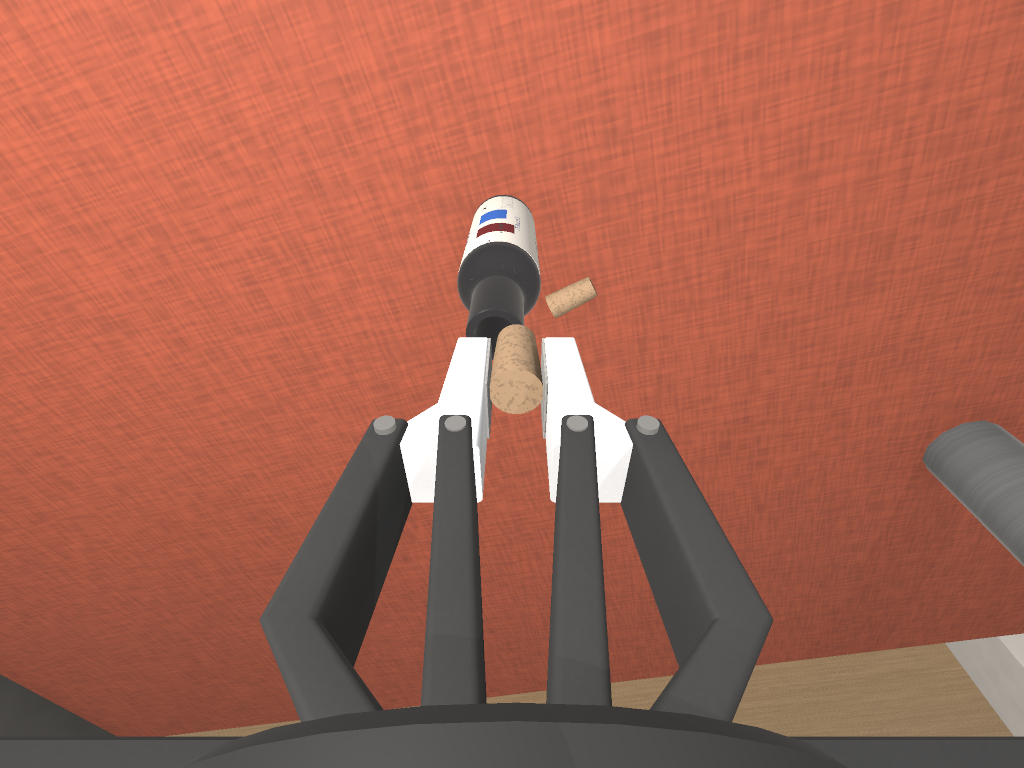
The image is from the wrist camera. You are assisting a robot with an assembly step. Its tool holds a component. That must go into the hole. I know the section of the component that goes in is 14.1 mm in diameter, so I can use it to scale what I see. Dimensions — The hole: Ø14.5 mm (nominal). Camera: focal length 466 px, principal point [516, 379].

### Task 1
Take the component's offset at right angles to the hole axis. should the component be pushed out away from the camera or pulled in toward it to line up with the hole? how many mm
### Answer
pushed out away from the camera, 3 mm

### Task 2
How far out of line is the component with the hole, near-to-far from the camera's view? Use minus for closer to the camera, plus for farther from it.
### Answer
-3 mm

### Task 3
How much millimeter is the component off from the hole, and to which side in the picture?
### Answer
7 mm to the right

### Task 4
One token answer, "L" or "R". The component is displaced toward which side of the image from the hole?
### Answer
R
